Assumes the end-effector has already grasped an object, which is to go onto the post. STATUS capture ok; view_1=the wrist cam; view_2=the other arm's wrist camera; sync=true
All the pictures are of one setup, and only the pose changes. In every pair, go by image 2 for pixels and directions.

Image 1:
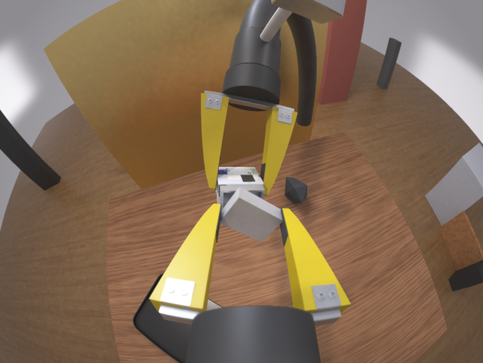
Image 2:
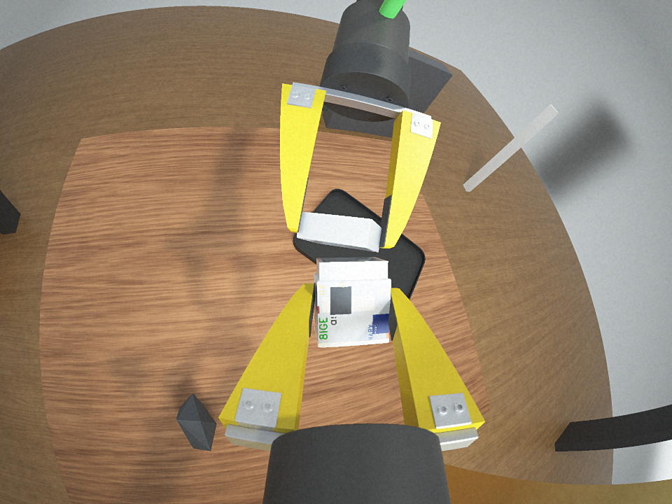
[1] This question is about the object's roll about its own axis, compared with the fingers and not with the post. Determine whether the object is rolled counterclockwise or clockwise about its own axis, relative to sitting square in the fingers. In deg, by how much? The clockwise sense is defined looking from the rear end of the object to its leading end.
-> Clockwise, 28.5°
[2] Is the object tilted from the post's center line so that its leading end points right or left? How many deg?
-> Left, 9.5°
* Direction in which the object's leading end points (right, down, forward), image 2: [-0.16, 0.99, -0.02]
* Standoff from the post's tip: 9.4 mm

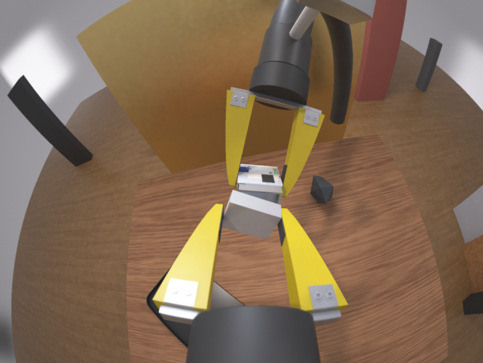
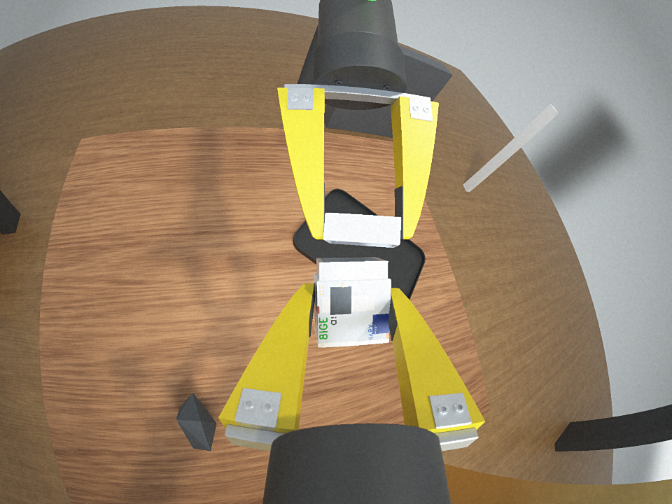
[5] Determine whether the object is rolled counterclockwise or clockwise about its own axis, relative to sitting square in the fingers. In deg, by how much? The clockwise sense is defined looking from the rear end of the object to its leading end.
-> Clockwise, 13.4°
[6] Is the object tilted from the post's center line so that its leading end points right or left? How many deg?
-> Left, 3.9°
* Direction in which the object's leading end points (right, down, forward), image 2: [-0.07, 1.00, -0.03]
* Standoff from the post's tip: 10.0 mm
